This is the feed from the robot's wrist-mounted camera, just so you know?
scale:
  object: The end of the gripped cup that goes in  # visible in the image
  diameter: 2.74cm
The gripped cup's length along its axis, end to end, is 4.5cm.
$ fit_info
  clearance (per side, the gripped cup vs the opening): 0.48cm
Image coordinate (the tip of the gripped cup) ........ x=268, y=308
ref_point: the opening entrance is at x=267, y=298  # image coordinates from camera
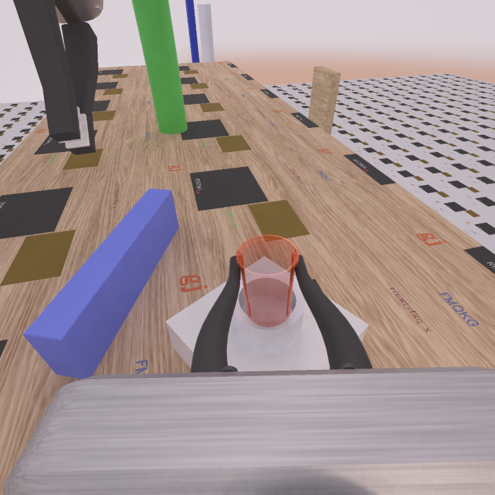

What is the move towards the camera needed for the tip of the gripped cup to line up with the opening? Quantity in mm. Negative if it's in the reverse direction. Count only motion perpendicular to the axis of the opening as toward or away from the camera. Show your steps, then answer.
Leading end at x=268, y=308, opening at x=267, y=298
Gap along the axis ≈ 0.8 mm
Pushed straight in, it lands at x=268, y=309
Its miss has a component of 11.1 px closer to the camera
Scale that way ≈ 1.23 px/mm
Offset = 11.1 / 1.23 = 9.0 mm
Final answer: -9.0
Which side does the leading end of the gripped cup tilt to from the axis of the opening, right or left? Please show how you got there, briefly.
Leading end at x=268, y=308
30 mm back along its center line: x=267, y=274
If it were straight, that would be at x=270, y=274
The difference has a component of 2.5 px left
At about 1.8 px/mm, that's 2.5 / 1.8 = 1.4 mm
Its back end leans asin(1.4 / 30) = 3° that way, so its leading end points right
Final answer: right
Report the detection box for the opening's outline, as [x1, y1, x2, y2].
[238, 277, 296, 321]
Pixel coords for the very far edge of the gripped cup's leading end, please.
x=269, y=292
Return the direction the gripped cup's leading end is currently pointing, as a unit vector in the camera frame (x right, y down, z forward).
[0.06, 0.77, 0.63]
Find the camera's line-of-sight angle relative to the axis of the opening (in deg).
41°
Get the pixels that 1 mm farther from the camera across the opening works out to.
1.2
